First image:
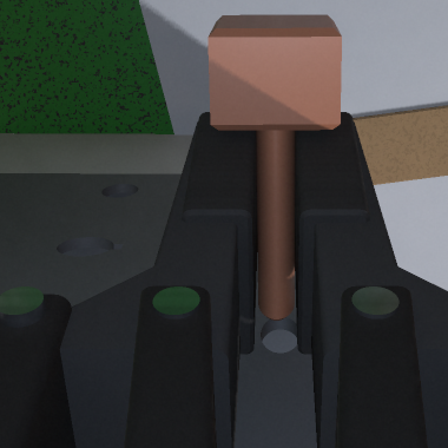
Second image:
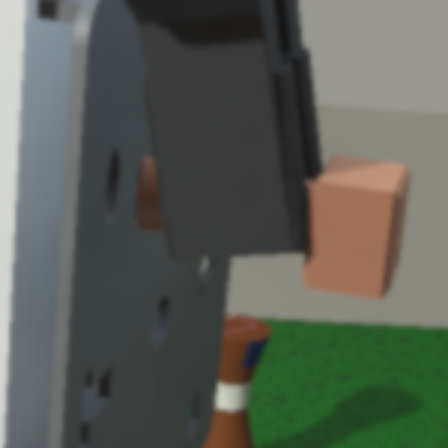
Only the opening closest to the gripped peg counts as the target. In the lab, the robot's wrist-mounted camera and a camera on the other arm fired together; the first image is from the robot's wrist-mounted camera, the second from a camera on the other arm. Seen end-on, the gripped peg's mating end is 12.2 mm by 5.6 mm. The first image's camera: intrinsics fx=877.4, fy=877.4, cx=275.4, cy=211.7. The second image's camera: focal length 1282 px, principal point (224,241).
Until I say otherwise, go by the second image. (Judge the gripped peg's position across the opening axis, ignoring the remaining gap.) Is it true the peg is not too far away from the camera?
No
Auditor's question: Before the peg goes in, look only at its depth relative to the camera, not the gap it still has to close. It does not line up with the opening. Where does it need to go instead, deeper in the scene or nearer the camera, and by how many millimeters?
Nearer the camera, 0.7 mm
